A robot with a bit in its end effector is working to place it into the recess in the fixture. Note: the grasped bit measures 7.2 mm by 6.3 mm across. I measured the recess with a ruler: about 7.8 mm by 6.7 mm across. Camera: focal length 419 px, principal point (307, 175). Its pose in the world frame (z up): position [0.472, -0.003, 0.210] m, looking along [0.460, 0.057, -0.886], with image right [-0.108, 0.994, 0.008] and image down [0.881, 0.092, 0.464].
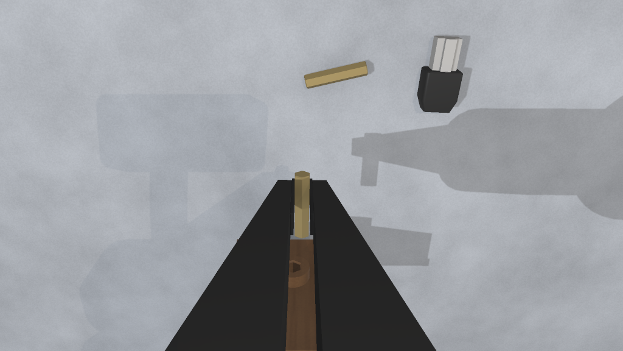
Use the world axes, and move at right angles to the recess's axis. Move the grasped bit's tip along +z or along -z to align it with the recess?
-z
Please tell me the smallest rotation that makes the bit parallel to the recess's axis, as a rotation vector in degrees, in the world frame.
[0, 0, 0]
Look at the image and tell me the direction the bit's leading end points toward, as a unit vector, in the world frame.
[1.00, 0.09, 0.00]
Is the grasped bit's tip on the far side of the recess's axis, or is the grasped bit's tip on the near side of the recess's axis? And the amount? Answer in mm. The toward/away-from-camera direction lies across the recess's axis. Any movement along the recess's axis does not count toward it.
3 mm to the near side
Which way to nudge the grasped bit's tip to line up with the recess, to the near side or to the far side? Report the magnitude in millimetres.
3 mm to the far side
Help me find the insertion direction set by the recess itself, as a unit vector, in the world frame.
[1.00, 0.10, 0.00]
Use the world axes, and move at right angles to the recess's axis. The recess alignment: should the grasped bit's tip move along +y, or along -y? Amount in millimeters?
4 mm -y
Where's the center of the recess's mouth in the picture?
(292, 266)
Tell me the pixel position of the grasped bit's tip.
(301, 234)
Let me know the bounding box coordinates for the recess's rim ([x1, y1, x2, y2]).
[285, 261, 299, 271]
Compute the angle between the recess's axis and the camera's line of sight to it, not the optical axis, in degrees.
50
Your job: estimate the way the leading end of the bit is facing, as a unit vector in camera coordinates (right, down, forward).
[-0.01, 0.89, 0.46]
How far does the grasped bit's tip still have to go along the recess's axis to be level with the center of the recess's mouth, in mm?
21 mm
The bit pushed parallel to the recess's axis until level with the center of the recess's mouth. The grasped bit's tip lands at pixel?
(301, 270)
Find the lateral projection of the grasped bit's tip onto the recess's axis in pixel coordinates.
(292, 230)
